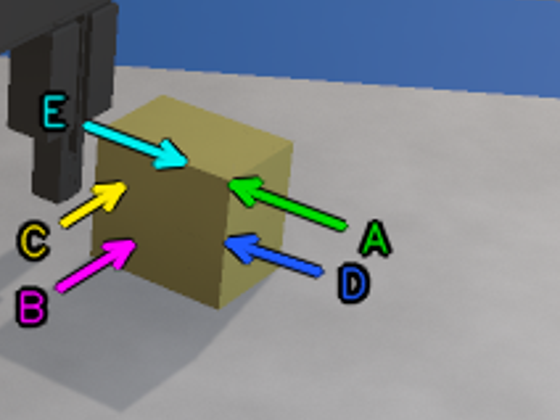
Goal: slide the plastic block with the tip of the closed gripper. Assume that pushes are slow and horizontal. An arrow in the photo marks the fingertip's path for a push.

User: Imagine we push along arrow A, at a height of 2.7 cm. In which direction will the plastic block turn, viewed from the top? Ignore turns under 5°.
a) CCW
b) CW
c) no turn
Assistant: a
